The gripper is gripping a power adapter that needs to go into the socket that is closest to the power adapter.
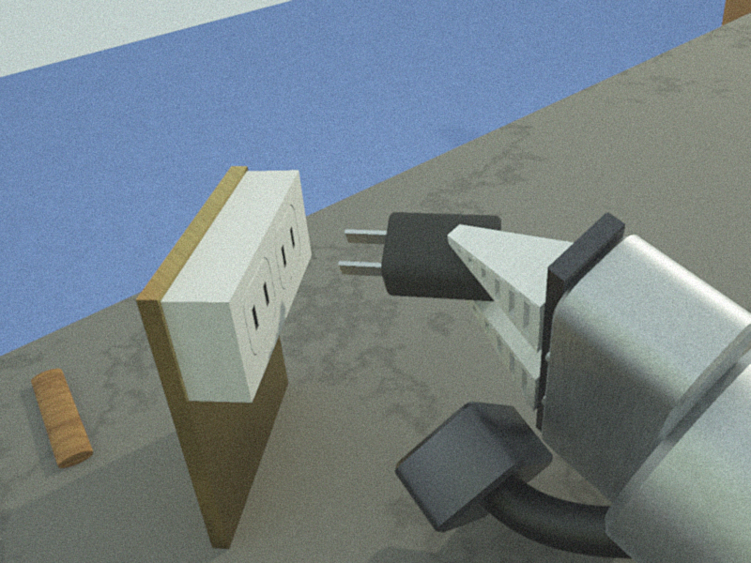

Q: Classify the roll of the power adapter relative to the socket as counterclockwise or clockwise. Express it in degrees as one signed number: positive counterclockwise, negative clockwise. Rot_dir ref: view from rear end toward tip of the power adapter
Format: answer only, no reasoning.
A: +28

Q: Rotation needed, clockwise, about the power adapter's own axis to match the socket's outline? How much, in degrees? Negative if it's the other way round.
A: +28
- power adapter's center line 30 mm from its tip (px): (430, 255)

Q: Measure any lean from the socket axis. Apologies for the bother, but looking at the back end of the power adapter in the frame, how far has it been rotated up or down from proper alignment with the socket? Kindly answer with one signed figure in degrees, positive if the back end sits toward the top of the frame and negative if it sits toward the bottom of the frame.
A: -3°

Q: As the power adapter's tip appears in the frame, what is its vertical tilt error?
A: Tip tilted up
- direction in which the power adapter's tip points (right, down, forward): [-0.98, -0.05, 0.21]

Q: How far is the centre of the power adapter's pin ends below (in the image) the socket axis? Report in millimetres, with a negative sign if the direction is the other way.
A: +1.7
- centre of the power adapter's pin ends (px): (342, 251)
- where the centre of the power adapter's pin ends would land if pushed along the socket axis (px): (288, 251)

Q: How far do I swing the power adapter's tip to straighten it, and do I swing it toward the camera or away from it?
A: 3°, toward the camera

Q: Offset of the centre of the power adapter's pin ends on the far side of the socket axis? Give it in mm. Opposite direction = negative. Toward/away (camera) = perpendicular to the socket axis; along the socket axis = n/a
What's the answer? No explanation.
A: -0.2

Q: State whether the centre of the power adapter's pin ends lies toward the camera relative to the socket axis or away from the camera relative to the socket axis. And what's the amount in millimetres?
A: toward, 0.2 mm
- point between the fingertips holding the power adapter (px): (456, 254)

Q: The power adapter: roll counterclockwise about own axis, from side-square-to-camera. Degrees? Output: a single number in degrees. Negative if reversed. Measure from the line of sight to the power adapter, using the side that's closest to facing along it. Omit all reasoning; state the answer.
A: -31
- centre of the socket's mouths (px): (288, 246)
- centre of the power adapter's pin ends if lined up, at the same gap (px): (343, 246)
